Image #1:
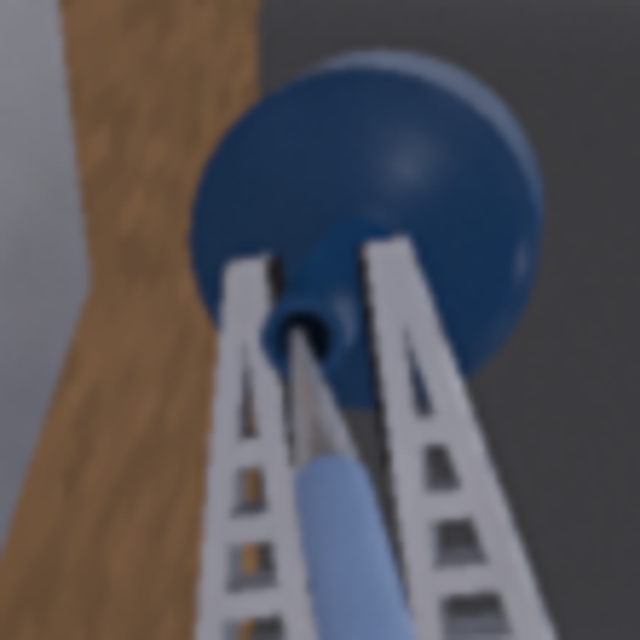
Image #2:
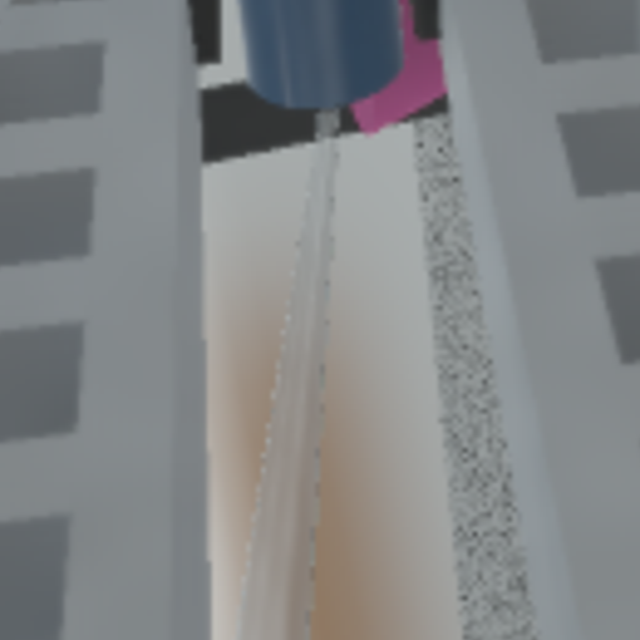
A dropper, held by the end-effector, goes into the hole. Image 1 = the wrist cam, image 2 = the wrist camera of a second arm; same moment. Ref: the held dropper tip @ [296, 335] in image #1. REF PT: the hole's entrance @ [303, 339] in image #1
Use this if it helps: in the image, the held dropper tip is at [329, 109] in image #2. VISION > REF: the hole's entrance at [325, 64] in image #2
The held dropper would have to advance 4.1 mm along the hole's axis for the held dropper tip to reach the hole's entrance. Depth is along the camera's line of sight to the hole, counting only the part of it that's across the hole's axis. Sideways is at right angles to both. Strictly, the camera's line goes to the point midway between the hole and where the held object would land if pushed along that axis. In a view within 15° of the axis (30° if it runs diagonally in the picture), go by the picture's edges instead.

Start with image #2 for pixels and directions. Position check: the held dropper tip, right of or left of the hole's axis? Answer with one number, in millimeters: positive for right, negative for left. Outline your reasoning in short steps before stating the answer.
Tip at [329, 109], hole at [325, 64]
Gap along the axis ≈ 4.1 mm
Pushed straight in, it lands at [323, 52]
Its miss has a component of 1.2 px left
Scale that way ≈ 16.19 px/mm
Offset = 1.2 / 16.19 = 0.1 mm
Final answer: -0.1
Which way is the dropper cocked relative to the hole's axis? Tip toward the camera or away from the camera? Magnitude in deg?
away, 2 degrees
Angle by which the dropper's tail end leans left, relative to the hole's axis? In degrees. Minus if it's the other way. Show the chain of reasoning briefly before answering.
Tip at [329, 109]
30 mm back along its center line: [287, 503]
If it were straight, that would be at [372, 485]
The difference has a component of 86.2 px left
At about 14.83 px/mm, that's 86.2 / 14.83 = 5.8 mm
Its tail end leans asin(5.8 / 30) = 11° that way, so its tip points right
Final answer: 11
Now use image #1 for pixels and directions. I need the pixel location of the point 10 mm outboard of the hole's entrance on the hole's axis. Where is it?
[289, 361]
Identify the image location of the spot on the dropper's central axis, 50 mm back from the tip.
[329, 483]
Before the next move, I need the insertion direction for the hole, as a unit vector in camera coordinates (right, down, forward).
[0.00, -0.43, 0.90]
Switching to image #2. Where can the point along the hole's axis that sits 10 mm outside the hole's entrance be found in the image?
[341, 201]
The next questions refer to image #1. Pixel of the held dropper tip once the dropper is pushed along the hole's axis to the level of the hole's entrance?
[301, 326]
